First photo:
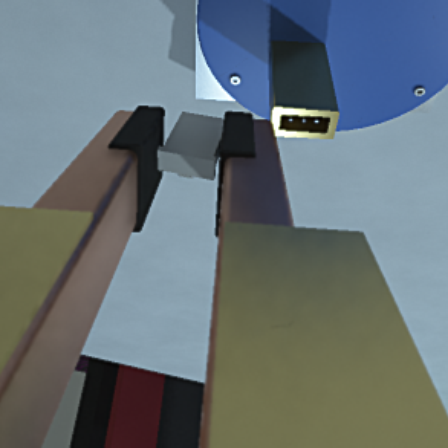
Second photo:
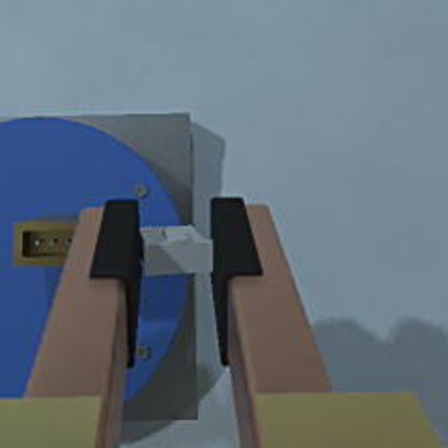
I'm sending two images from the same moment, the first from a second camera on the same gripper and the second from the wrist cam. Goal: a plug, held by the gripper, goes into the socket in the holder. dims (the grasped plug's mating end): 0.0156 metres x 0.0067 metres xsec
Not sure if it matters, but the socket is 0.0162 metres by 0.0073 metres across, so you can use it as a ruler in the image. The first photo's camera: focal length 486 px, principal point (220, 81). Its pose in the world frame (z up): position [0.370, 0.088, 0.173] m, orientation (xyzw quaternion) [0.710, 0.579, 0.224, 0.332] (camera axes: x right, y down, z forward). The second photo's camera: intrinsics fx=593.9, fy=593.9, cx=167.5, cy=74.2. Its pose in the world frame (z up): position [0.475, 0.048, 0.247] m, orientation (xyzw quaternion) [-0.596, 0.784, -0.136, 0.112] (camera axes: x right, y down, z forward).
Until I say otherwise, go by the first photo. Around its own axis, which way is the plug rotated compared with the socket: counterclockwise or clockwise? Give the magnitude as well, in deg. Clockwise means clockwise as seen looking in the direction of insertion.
0°

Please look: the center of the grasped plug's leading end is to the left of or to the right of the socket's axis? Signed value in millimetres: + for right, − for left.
-32

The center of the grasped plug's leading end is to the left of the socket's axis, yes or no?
yes

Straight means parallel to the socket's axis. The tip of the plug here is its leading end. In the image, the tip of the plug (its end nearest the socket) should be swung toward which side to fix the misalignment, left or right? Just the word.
left

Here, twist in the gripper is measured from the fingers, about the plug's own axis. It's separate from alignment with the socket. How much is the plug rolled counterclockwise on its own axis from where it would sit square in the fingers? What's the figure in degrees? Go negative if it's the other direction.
-1

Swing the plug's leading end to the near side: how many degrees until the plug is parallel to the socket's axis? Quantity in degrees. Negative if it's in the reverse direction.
8

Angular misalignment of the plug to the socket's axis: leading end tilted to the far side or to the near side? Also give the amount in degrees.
far side, 8°

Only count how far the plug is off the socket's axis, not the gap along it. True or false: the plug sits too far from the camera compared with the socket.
False

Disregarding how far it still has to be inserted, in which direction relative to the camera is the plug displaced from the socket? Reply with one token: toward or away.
toward

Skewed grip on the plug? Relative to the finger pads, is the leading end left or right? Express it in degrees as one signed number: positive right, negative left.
10
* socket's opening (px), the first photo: (304, 123)
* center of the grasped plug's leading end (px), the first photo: (204, 123)
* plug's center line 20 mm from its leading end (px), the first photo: (187, 160)
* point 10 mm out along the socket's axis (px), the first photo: (306, 145)
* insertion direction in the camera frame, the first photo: [0.06, -0.60, 0.80]
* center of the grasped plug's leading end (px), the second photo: (165, 238)
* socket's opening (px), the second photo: (50, 243)
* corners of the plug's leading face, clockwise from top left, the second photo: (137, 227), (192, 225), (192, 249), (137, 251)
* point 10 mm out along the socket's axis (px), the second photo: (43, 247)
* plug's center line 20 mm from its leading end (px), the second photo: (177, 256)
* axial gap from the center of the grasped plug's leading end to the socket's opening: 2 mm
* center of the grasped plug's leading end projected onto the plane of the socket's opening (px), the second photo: (165, 237)
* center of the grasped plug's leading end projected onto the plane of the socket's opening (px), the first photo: (205, 119)

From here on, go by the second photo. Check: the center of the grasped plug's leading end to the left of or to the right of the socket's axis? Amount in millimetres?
right, 32 mm
